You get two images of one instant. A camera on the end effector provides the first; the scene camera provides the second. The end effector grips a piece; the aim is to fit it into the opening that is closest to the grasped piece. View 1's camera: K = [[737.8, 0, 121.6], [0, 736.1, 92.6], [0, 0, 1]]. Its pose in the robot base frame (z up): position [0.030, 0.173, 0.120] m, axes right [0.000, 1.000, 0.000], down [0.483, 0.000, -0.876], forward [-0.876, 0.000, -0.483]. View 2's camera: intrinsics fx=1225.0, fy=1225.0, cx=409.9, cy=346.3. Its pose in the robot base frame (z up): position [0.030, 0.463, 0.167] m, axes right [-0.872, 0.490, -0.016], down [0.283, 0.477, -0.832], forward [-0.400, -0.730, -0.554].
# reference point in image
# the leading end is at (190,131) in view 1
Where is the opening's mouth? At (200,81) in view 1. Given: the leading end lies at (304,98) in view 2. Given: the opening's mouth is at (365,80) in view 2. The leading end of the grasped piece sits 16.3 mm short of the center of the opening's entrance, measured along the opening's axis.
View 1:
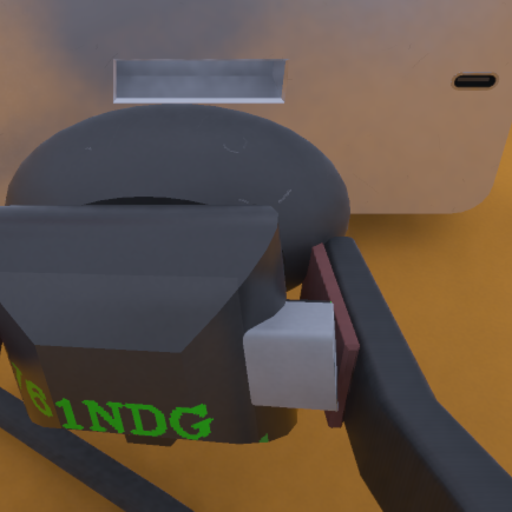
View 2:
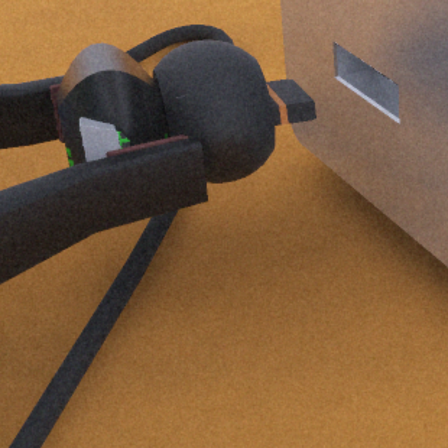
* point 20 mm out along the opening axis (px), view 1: (210,130)
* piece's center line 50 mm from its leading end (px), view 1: (136,324)
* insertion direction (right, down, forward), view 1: [0.00, -0.48, 0.88]
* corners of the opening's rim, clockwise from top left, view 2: (334,44), (397,86), (398,120), (335,76)
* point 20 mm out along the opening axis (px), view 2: (295,96)
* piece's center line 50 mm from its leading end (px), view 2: (109,125)
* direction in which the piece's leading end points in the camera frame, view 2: [0.96, -0.18, 0.21]
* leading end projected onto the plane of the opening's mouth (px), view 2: (359,85)
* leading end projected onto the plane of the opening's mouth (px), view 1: (184,91)
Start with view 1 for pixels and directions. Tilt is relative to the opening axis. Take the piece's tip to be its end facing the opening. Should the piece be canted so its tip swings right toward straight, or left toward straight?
Left
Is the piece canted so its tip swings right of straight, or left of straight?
Right
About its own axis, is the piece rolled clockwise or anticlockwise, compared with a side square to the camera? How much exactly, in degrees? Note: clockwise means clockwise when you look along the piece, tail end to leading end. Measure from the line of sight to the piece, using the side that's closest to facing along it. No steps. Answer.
anticlockwise, 21 deg
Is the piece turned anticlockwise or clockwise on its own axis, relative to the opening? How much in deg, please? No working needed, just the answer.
anticlockwise, 10 deg
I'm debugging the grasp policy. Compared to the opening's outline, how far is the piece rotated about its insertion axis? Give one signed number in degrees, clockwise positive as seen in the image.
-10°
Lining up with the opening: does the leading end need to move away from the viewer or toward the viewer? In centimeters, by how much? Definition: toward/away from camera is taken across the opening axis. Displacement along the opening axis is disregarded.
toward, 0.18 cm
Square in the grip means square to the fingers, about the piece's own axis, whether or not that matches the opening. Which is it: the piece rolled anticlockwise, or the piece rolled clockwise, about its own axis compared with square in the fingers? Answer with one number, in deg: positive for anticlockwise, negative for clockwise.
10
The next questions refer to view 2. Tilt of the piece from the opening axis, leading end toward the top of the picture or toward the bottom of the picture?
down
